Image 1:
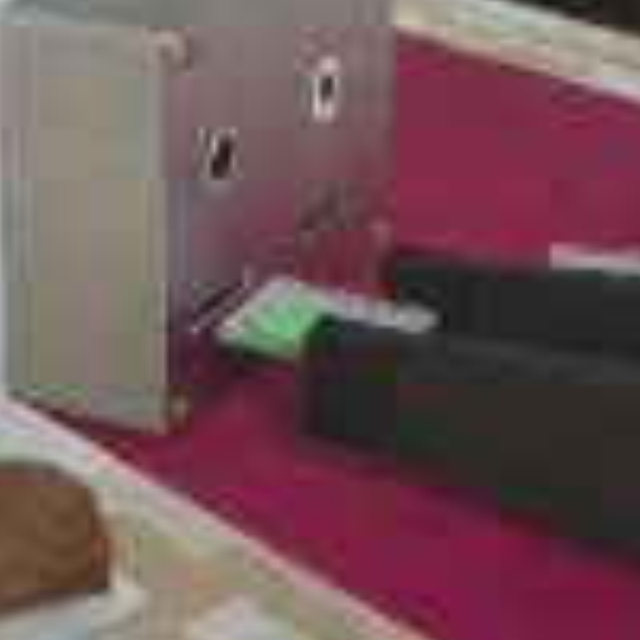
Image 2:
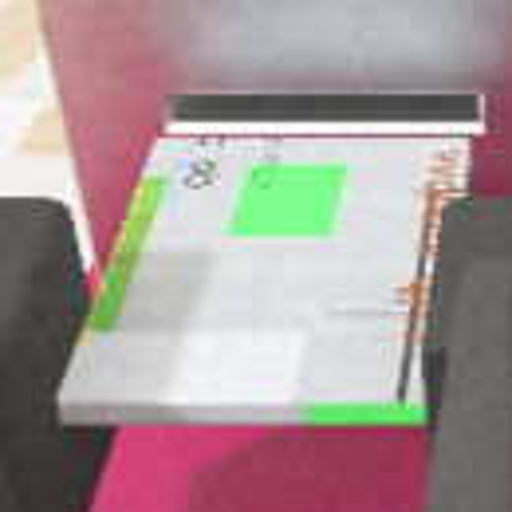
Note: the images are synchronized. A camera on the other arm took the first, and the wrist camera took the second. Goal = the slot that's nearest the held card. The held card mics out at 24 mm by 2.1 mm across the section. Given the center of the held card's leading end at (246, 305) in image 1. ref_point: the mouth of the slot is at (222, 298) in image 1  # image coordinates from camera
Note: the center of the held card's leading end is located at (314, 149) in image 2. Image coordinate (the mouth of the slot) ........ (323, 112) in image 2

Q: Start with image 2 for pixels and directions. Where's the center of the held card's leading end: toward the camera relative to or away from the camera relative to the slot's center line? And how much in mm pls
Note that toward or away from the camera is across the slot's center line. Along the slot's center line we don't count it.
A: away, 0.3 mm
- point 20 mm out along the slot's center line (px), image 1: (320, 322)
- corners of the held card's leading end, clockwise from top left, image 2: (157, 137), (469, 137), (471, 160), (161, 160)
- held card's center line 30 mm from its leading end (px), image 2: (252, 394)
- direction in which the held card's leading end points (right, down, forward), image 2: [0.00, -0.63, 0.78]
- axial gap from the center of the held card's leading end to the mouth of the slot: 5.1 mm
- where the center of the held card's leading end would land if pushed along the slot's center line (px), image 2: (323, 115)
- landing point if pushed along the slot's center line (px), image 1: (222, 299)
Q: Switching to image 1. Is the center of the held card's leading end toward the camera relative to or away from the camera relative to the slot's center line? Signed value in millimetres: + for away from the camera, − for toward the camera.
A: 0.1
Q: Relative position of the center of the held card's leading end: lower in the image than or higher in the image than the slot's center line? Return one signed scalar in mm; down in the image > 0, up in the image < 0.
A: 0.2
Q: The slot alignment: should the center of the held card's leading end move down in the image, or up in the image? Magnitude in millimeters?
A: up, 0.2 mm
